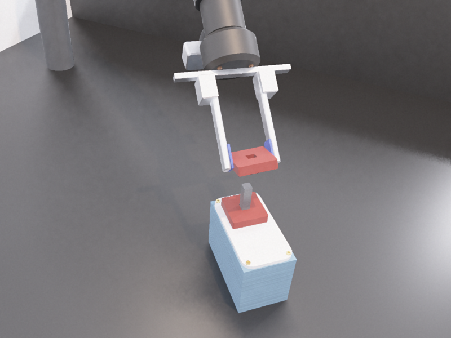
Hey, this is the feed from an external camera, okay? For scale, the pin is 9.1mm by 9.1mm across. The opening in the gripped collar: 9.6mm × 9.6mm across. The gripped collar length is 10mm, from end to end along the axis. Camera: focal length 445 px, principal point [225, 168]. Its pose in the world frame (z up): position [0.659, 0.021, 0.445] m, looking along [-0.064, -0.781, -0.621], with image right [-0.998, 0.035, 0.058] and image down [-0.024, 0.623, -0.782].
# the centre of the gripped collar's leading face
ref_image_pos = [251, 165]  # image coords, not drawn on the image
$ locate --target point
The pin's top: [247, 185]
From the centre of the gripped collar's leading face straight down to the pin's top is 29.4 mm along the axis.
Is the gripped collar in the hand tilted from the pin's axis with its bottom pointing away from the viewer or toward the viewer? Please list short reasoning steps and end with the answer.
If it were straight, the gripped collar would be seen about 52° from end-on
It's seen about 67° from end-on
Its top leans 67 - 52 = 15° away from the viewer, so its bottom points toward the viewer
Answer: Toward

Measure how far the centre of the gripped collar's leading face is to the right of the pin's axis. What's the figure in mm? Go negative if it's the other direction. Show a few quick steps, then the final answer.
Bottom at [251, 165], pin at [247, 185]
Gap along the axis ≈ 29.4 mm
Pushed straight on, it lands at [249, 187]
Its miss has a component of 2.4 px to the right
Scale that way ≈ 0.95 px/mm
Offset = 2.4 / 0.95 = 2.5 mm
Answer: 2.5

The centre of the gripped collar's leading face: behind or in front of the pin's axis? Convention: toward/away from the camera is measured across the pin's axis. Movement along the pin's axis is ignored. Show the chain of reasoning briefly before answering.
Bottom at [251, 165], pin at [247, 185]
Gap along the axis ≈ 29.4 mm
Pushed straight on, it lands at [249, 187]
Its miss has a component of 1.8 px toward the viewer
Scale that way ≈ 0.61 px/mm
Offset = 1.8 / 0.61 = 3.0 mm
Answer: In front

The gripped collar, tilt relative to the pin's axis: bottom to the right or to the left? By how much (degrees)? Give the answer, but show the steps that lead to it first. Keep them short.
Bottom at [251, 165]
10 mm back along its center line: [251, 156]
If it were straight, that would be at [252, 157]
The difference has a component of 1.8 px to the left
At about 1.0 px/mm, that's 1.8 / 1.0 = 1.8 mm
Its top leans asin(1.8 / 10) = 10° that way, so its bottom points to the right
Answer: 10° right

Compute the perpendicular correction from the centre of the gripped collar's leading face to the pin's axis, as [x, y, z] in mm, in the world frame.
[2.1, -3.3, 0.0]

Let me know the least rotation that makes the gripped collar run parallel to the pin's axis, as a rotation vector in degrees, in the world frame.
[-15, -8, 0]

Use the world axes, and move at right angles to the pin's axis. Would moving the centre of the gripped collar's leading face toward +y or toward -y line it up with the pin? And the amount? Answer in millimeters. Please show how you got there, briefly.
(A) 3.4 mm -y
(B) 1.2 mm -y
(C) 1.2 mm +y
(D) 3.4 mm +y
Move to the right ≈ -2.6 mm, along [-0.99, 0.15, 0.00]
Move away from the viewer ≈ 3.0 mm, along [-0.15, -0.99, 0.00]
y: -2.6 × 0.15 + 3.0 × -0.99 = -3.4 mm
Answer: A

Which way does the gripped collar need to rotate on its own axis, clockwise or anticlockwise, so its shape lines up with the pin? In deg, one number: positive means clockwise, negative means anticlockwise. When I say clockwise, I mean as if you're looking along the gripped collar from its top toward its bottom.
-3

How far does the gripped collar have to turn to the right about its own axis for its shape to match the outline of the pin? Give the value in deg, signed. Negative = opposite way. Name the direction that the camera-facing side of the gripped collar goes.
3

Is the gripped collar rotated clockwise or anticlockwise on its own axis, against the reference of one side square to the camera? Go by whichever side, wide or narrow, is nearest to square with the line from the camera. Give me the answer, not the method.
Anticlockwise
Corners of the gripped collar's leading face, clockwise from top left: [226, 162], [263, 154], [278, 168], [238, 177]
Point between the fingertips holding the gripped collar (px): [251, 167]
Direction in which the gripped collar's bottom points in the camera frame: [0.10, 0.91, 0.40]
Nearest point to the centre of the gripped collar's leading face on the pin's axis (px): [249, 163]
